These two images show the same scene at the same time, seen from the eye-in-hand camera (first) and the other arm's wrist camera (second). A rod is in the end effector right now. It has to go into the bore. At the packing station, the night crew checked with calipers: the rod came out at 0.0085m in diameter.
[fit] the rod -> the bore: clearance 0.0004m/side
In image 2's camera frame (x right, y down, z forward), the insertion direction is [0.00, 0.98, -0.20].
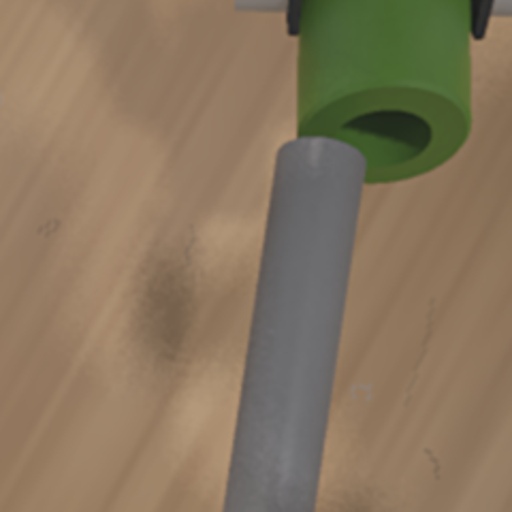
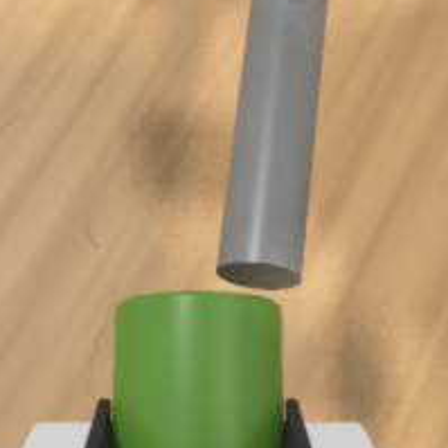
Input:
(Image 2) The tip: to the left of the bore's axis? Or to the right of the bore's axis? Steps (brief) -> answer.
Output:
Tip at [258, 276], bore at [198, 306]
Gap along the axis ≈ 2.8 mm
Pushed straight in, it lands at [258, 304]
Its miss has a component of 60.8 px right
Scale that way ≈ 10.24 px/mm
Offset = 60.8 / 10.24 = 5.9 mm
Final answer: Right

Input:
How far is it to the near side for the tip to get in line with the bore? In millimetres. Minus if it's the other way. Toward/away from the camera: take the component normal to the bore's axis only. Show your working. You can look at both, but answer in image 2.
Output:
Image 2: tip at [258, 276], bore at [198, 306]
Image 1: tip at [320, 160], bore at [382, 140]
Let g be the gap along the axis, d the offset away from image 2's camera, and s the offset to the right in image 2
s ≈ 5.9 mm
In image 2 it looks 2.9 mm out along the axis: 0.98 g - 0.18 d + 0.01 s = 2.9
In image 1 it looks 1.3 mm out along the axis: 0.85 g + 0.52 d - 0.12 s = 1.3
Solving: g = 2.8 mm, d = -0.7 mm
Final answer: -0.7

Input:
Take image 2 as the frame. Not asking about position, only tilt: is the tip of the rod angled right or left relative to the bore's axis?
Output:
Left

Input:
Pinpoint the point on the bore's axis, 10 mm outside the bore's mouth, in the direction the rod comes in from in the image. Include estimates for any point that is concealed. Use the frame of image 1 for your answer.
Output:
[382, 240]

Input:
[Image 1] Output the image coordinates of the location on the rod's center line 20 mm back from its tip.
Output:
[289, 371]

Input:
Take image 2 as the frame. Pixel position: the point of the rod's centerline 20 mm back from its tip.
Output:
[278, 96]

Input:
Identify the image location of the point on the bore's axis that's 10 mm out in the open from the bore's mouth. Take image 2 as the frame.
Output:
[198, 208]

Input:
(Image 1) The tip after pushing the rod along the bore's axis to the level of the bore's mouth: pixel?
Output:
[321, 133]

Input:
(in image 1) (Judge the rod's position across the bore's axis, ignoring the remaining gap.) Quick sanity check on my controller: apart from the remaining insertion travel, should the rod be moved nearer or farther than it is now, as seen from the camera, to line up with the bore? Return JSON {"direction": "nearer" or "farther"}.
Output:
{"direction": "farther"}

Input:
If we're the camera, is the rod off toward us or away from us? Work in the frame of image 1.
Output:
toward us
